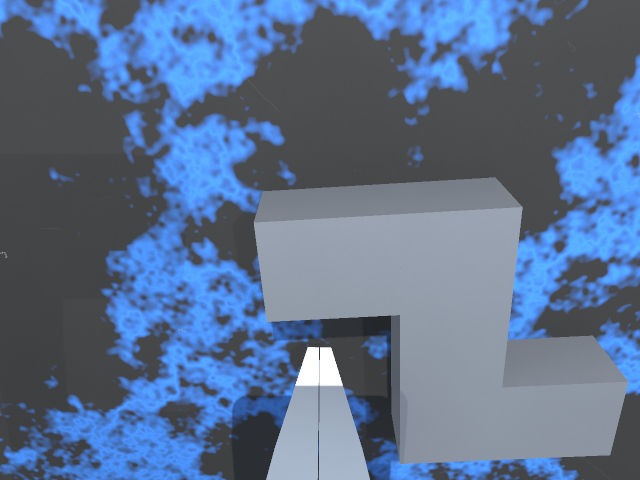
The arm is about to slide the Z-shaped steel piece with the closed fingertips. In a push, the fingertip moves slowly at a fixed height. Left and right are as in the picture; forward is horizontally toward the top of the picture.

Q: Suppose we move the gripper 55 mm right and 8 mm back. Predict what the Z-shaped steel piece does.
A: It slides, and turns counterclockwise by about 35° (seen from above).

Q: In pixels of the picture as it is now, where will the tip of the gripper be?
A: (510, 394)

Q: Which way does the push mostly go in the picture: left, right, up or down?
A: right

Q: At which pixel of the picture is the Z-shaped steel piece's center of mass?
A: (444, 329)

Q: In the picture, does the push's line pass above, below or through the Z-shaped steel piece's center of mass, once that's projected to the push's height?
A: Below it

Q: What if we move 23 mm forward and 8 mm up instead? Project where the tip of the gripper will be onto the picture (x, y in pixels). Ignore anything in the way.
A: (319, 318)

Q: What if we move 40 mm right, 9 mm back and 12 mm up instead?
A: (469, 426)

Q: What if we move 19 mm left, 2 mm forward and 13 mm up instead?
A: (244, 397)
